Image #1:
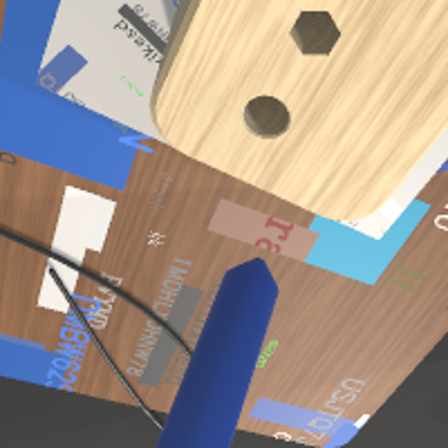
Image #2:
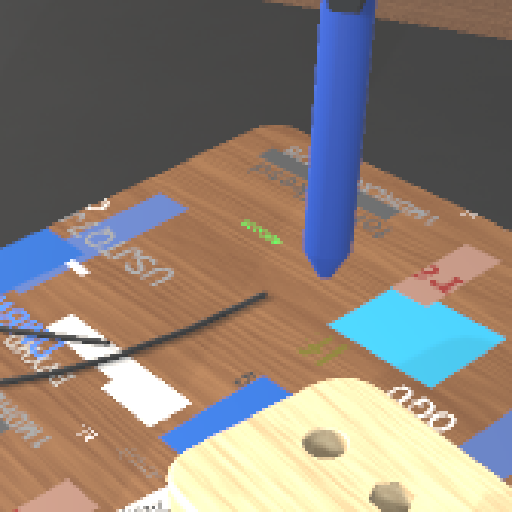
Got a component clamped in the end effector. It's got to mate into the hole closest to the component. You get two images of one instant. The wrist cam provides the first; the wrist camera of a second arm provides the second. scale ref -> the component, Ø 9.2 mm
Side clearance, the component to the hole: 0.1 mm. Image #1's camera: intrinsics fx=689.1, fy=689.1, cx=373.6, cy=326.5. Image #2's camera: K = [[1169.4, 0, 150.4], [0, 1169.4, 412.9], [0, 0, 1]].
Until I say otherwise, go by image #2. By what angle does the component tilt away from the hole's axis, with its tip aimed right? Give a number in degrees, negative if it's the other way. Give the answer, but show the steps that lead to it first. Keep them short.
Tip at [324, 276]
30 mm back along its center line: [338, 122]
If it were straight, that would be at [327, 134]
The difference has a component of 10.6 px right
At about 5.75 px/mm, that's 10.6 / 5.75 = 1.8 mm
Its back end leans asin(1.8 / 30) = 3° that way, so its tip points left
Answer: -3
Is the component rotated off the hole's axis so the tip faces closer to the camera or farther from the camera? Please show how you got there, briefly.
Tip at [324, 276]
30 mm back along its center line: [338, 122]
If it were straight, that would be at [327, 134]
The difference has a component of 14.6 px farther from the camera
At about 2.74 px/mm, that's 14.6 / 2.74 = 5.3 mm
Its back end leans asin(5.3 / 30) = 10° that way, so its tip points closer to the camera
Answer: closer
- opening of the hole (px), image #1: [266, 117]
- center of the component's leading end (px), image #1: [258, 263]
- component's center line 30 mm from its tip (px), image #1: [206, 409]
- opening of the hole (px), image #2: [326, 442]
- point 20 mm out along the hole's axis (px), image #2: [327, 371]
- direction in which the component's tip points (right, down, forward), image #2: [0.00, 0.85, 0.52]
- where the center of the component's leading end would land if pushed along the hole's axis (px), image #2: [321, 443]
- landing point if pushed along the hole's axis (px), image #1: [269, 120]
